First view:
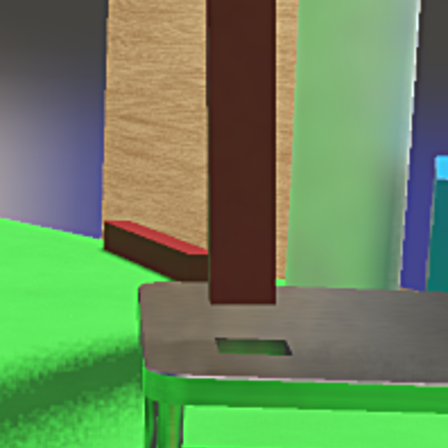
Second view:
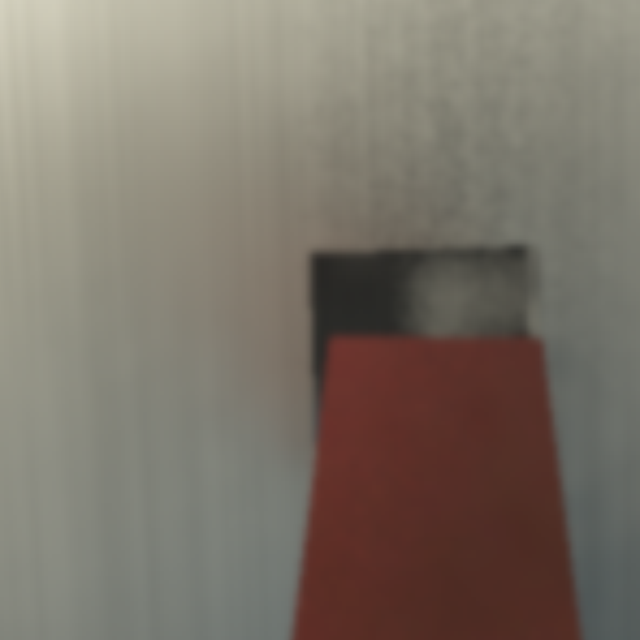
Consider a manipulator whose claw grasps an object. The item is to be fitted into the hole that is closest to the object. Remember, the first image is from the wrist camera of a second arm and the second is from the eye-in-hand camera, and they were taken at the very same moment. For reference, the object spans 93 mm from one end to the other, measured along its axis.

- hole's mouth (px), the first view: [253, 346]
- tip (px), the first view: [241, 301]
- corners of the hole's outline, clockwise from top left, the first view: [214, 337], [285, 340], [293, 356], [219, 353]
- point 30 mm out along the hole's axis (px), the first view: [261, 200]
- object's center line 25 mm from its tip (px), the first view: [241, 177]
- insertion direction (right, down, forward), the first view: [-0.05, 0.96, 0.26]
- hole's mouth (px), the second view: [426, 362]
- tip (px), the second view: [436, 438]
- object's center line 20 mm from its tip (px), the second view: [436, 539]
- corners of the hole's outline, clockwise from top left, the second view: [308, 252], [539, 244], [540, 469], [315, 477]
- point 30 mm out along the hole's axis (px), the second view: [477, 474]
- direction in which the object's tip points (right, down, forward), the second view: [0.00, -0.40, 0.92]
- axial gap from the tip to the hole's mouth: 9.2 mm
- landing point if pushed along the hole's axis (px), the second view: [423, 405]
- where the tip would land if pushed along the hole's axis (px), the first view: [239, 345]
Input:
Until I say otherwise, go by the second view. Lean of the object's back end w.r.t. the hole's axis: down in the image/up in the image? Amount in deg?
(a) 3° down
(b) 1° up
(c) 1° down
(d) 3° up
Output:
a
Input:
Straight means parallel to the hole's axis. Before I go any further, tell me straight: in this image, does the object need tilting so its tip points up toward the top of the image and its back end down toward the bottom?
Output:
No
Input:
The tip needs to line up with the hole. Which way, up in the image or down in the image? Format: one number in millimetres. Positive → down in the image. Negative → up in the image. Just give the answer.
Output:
-2.9
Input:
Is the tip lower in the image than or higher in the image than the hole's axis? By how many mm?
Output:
2.9 mm lower
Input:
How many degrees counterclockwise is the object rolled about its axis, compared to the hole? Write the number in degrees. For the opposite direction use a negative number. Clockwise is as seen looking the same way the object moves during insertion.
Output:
-1
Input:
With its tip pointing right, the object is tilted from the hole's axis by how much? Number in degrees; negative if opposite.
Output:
6
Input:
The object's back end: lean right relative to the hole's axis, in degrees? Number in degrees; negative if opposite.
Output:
-6
